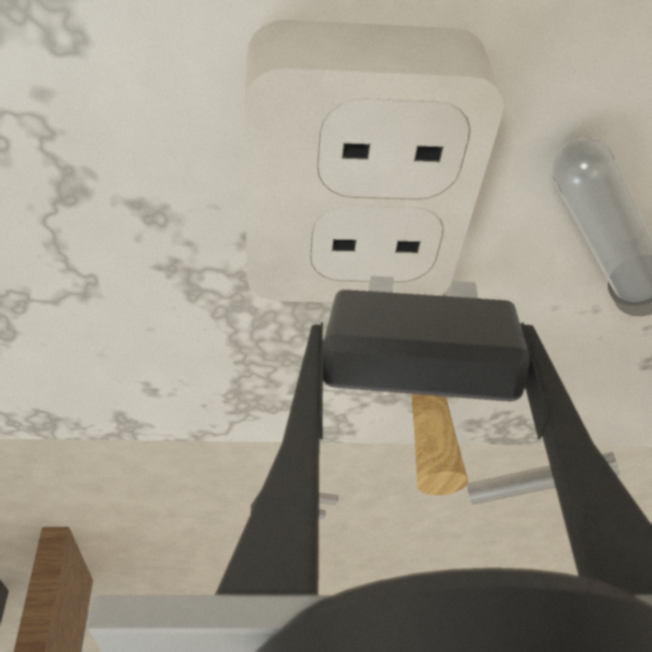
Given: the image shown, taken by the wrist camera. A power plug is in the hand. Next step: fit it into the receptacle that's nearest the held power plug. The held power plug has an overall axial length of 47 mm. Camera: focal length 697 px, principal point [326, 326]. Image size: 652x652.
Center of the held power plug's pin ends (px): [422, 284]
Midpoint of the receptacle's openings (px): [392, 152]
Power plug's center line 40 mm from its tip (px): [423, 358]
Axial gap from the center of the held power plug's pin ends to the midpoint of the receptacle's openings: 43.4 mm
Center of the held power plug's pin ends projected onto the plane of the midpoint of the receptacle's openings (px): [404, 183]
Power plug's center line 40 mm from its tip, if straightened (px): [444, 408]
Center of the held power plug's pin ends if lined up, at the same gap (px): [409, 254]
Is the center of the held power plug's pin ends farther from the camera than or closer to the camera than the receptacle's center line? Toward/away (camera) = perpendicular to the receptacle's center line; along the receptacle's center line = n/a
Farther
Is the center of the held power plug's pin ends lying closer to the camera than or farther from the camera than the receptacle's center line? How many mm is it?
Farther, 12.4 mm
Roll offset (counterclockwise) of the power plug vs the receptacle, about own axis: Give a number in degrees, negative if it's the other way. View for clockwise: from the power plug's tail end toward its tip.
+4
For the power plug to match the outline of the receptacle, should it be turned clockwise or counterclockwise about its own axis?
Clockwise
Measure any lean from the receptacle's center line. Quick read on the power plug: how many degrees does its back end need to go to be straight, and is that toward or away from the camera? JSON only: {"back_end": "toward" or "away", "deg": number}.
{"back_end": "away", "deg": 24}
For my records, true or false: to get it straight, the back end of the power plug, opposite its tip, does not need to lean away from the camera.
False
